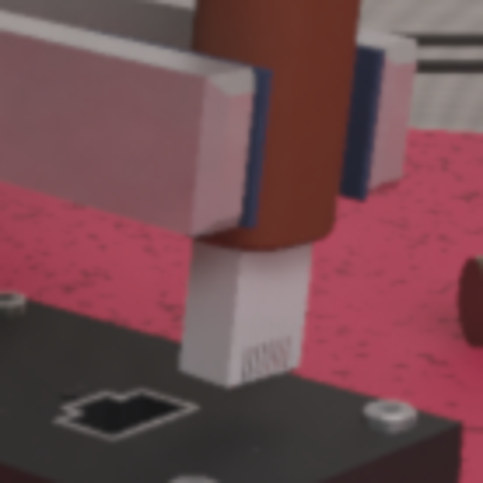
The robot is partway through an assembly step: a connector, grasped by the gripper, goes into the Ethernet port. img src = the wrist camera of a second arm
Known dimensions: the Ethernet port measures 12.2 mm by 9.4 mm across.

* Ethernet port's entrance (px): [127, 414]
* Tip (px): [239, 370]
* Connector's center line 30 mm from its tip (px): [269, 86]
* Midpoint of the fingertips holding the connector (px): [319, 138]
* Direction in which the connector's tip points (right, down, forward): [-0.03, 0.90, 0.43]
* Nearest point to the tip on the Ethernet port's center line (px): [127, 373]
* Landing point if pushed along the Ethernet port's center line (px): [237, 411]
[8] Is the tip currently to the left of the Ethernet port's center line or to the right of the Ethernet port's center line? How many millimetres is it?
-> Right, 11.7 mm
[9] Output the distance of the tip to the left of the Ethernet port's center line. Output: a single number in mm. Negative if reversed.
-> -11.7
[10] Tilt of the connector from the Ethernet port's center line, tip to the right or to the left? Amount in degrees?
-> Left, 4.0 degrees
